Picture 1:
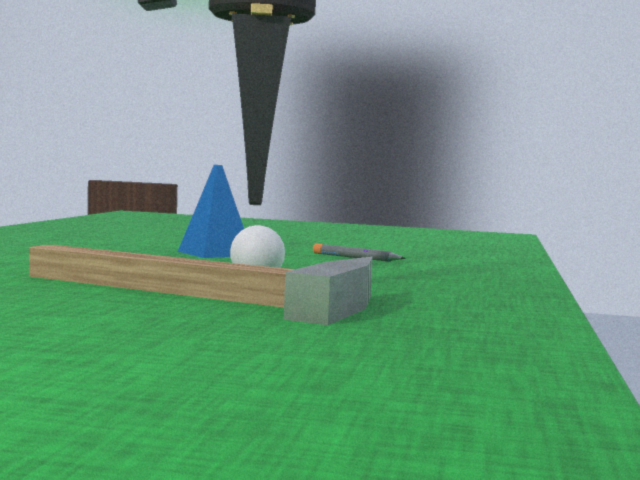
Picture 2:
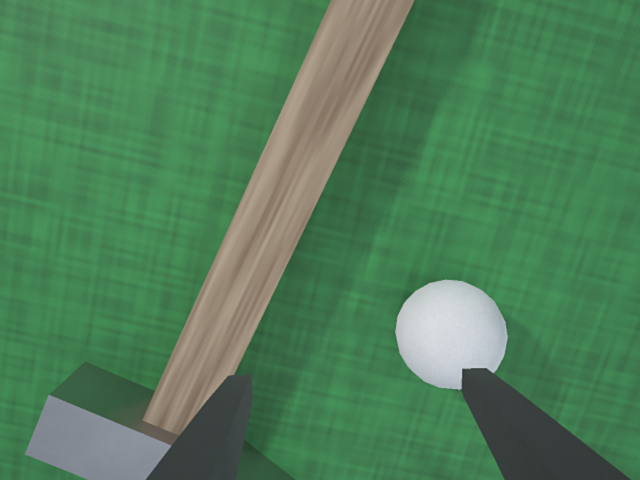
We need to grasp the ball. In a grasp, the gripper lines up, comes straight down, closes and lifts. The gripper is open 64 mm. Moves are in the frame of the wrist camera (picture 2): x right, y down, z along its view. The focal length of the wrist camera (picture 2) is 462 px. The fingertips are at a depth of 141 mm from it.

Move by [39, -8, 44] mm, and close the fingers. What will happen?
It's held firmly, and lifts cleanly.

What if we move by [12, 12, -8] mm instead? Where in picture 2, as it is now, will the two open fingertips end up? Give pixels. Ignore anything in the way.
[288, 435] and [510, 429]

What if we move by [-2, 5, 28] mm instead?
[257, 375] and [431, 370]
